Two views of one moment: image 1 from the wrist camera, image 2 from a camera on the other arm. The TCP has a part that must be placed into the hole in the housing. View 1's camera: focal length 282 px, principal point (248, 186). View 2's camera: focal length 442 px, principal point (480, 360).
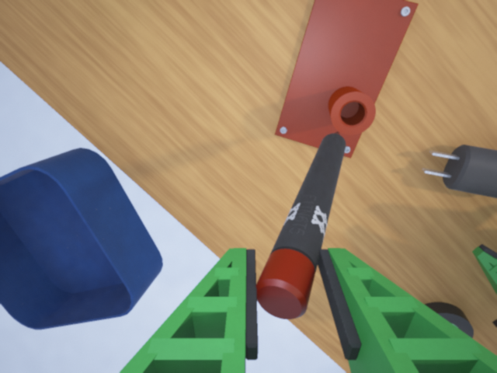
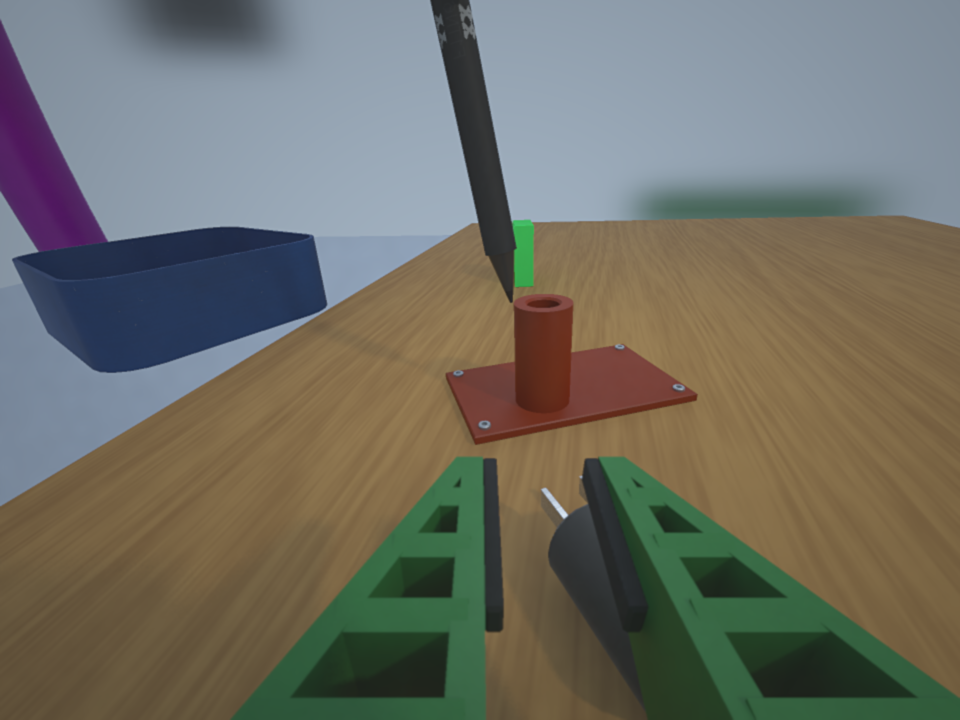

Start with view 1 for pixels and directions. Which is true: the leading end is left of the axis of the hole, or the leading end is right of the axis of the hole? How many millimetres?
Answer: left, 6.8 mm
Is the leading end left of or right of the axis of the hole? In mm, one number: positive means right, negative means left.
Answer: -6.8
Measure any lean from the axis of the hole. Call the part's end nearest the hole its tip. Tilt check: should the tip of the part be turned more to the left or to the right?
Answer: left
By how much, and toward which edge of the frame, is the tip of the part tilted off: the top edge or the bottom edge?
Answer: 6° toward the top edge
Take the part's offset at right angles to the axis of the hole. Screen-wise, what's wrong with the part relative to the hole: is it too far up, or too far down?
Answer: It's too far down on the screen.
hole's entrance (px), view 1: (352, 114)
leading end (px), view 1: (337, 132)
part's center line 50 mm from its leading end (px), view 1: (324, 169)
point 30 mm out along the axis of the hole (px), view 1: (360, 124)
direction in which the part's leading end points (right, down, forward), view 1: [0.36, -0.47, 0.81]
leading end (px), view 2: (511, 302)
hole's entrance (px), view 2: (543, 302)
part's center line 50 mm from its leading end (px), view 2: (483, 167)
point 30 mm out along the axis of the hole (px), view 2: (544, 223)
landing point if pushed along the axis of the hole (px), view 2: (511, 303)
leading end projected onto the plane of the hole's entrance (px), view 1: (337, 132)
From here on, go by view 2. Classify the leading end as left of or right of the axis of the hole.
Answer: left
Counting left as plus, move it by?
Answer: -12.5 mm
